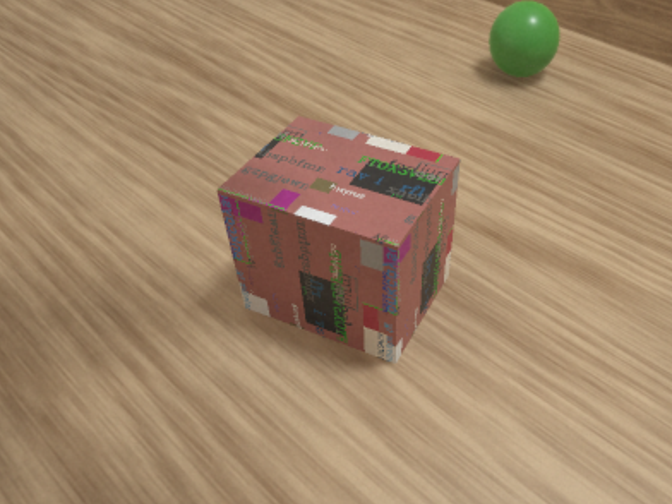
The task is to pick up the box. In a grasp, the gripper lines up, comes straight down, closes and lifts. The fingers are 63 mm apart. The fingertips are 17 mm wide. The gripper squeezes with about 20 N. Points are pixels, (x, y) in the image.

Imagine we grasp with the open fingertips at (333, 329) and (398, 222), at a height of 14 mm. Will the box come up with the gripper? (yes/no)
yes
